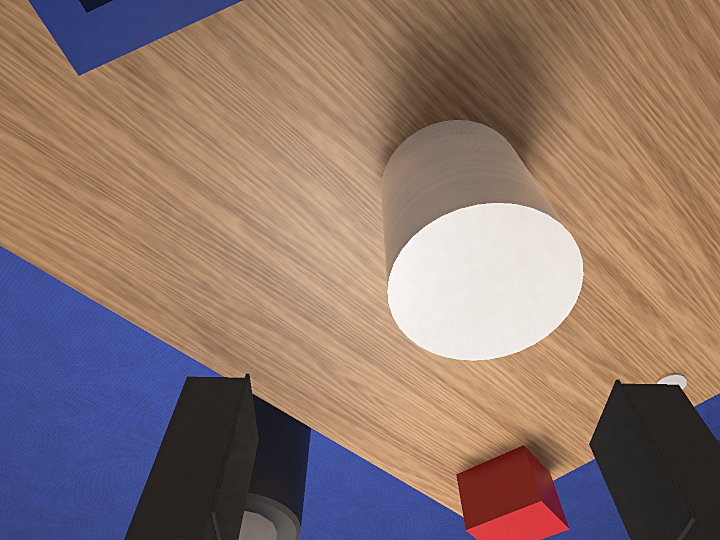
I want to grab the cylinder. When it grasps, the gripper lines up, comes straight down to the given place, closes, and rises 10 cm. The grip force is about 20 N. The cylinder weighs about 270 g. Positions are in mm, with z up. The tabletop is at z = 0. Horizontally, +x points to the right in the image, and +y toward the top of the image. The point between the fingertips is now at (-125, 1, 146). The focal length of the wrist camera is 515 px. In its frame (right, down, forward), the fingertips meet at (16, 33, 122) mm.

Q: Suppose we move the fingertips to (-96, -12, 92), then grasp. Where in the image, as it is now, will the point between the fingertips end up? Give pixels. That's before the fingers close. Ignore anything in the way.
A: (495, 310)

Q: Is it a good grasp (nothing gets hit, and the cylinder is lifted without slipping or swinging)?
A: No

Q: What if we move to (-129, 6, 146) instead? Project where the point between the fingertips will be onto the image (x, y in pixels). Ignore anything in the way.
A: (415, 395)

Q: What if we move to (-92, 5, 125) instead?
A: (545, 336)

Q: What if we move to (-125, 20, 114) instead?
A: (420, 266)

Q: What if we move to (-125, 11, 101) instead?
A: (414, 267)
